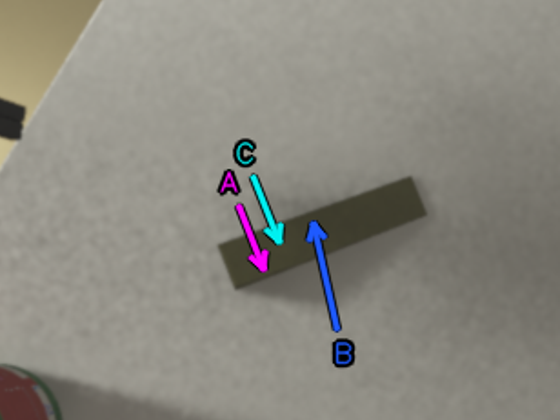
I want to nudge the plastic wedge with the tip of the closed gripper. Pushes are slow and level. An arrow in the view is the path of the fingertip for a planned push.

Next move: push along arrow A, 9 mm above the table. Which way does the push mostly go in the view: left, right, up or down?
down

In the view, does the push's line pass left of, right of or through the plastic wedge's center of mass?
Left of it

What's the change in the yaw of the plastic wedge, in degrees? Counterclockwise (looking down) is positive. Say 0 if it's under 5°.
25
